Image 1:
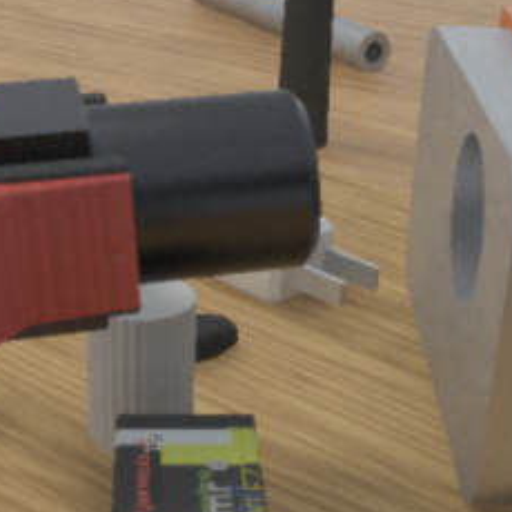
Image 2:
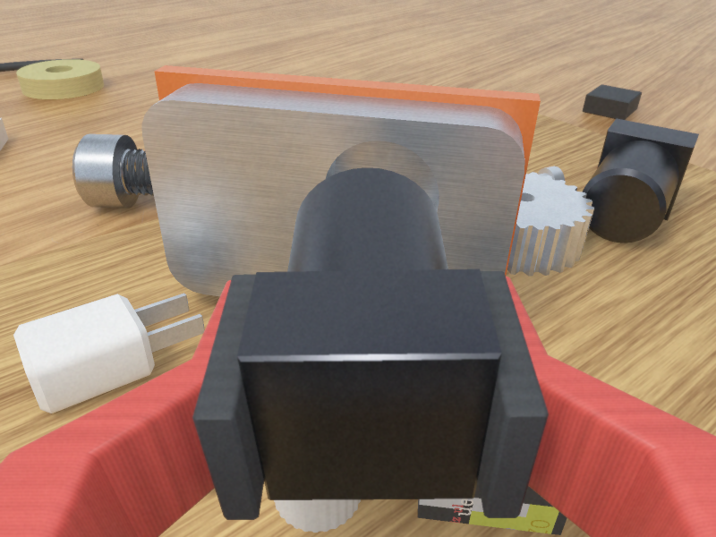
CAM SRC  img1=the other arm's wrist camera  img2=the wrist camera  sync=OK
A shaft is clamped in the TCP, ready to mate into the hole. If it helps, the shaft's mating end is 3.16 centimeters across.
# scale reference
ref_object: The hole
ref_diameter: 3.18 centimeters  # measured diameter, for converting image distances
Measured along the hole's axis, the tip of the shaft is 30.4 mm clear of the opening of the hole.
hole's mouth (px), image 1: [466, 219]
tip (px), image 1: [302, 177]
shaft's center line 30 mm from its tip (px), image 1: [133, 194]
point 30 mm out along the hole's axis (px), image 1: [302, 212]
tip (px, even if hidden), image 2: [367, 227]
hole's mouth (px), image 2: [380, 196]
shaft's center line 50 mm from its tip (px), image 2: [369, 407]
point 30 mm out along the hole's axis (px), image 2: [359, 253]
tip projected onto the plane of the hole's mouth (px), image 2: [387, 172]
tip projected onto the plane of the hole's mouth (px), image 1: [472, 184]
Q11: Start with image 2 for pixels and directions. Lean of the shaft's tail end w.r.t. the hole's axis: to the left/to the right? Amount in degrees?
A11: right, 11.7 degrees
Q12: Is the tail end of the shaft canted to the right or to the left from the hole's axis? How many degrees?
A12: right, 11.7 degrees
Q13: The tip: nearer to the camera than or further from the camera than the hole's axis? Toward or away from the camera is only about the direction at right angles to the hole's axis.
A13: nearer
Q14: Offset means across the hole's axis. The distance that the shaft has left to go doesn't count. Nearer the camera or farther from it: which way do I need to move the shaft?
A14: Farther from it.
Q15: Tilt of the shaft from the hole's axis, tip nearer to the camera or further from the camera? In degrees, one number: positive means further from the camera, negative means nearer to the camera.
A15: -1.3
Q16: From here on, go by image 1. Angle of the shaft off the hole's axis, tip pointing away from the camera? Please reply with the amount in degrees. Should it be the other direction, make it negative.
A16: 8.6
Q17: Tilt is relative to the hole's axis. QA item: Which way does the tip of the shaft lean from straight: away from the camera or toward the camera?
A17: The tip leans 8.6° away from the camera.
